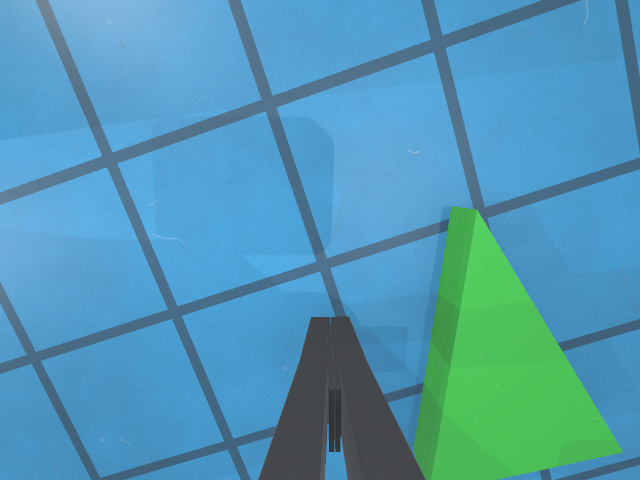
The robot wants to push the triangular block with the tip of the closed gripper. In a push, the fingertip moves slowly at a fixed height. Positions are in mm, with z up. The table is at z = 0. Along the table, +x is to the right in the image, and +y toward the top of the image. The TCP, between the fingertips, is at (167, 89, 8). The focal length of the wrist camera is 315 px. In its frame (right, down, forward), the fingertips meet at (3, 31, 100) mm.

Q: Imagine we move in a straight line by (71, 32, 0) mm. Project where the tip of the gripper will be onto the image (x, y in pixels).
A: (566, 240)

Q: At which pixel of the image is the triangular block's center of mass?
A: (494, 377)

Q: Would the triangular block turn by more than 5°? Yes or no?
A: Yes
